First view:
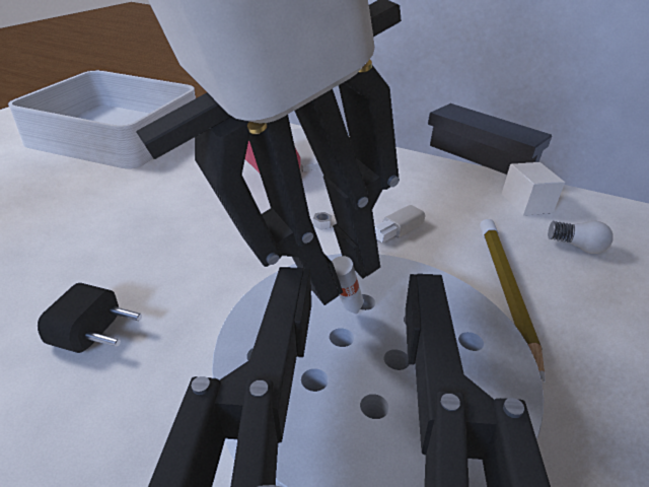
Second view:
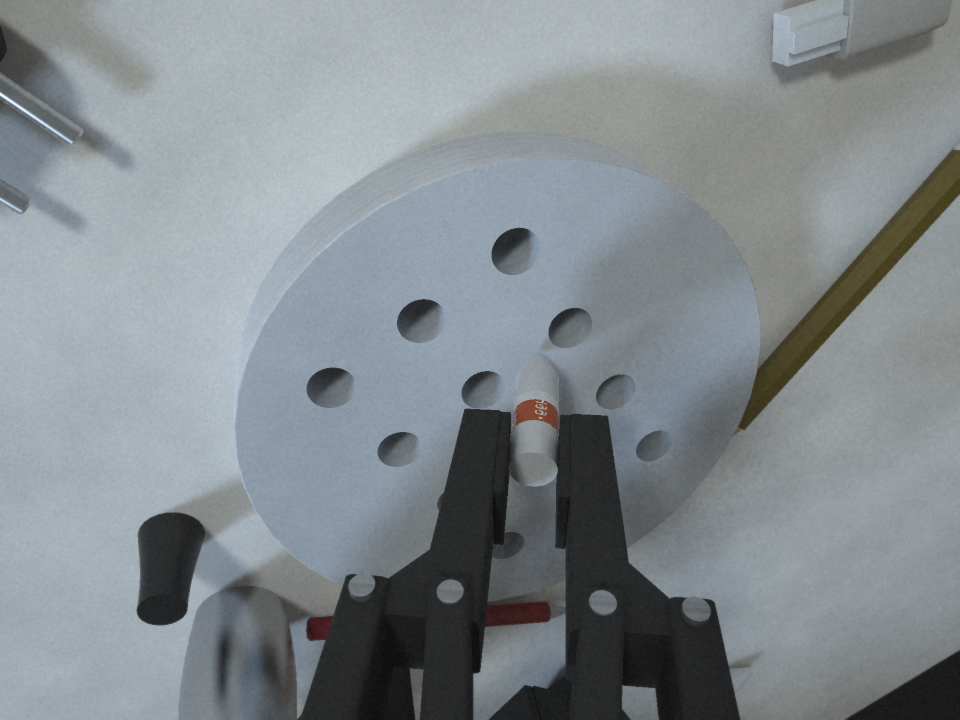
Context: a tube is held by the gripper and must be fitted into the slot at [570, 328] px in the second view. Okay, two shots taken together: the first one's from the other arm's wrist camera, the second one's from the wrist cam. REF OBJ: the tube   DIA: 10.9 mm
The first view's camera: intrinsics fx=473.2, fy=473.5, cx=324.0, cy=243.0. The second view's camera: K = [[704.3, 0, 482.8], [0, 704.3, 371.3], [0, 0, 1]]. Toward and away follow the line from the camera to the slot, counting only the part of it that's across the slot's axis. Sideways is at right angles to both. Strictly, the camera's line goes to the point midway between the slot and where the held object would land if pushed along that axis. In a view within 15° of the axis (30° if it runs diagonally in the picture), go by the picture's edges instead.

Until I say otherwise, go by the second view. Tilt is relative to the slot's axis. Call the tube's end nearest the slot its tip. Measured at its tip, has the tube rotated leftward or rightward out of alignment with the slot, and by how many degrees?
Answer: Rightward, 19.9°

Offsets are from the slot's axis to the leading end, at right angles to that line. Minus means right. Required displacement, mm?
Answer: -11.1 mm

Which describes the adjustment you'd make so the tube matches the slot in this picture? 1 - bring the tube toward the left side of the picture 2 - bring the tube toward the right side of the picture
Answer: 2

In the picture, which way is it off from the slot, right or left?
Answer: left
